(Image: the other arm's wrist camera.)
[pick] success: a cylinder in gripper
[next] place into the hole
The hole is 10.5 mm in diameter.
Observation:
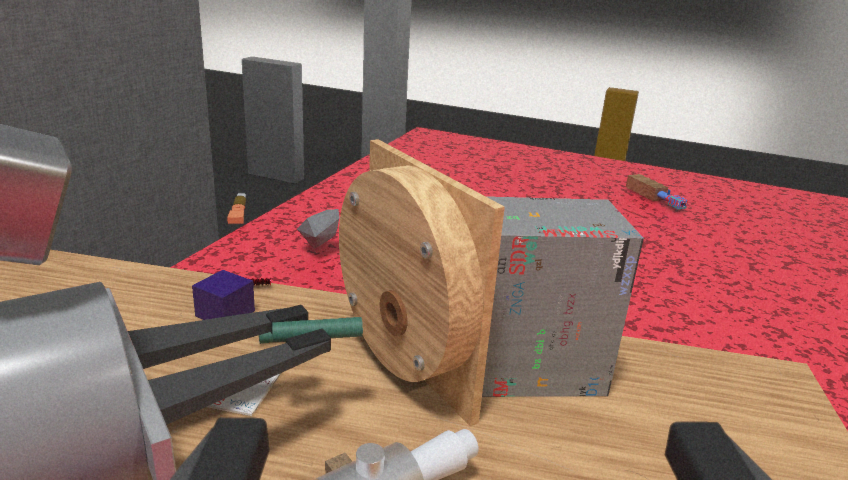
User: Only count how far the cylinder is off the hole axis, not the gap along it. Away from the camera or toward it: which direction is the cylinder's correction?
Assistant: Away from the camera.

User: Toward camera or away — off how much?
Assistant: 6.9 mm toward the camera.

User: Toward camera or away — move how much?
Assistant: 6.9 mm away from the camera.

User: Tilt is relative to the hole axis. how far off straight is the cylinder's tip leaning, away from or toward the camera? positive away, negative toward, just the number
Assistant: -17°

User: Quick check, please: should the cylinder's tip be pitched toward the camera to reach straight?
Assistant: No

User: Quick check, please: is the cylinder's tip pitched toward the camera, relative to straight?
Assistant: Yes

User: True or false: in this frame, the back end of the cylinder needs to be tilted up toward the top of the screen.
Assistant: False

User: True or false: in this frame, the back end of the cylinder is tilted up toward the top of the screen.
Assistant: True

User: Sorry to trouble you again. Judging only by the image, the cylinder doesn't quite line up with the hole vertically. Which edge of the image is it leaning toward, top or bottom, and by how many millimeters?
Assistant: Bottom, 1.8 mm

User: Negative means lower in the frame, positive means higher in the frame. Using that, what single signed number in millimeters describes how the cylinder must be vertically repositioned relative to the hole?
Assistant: +1.8 mm

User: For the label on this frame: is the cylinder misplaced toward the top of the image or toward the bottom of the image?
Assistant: Bottom
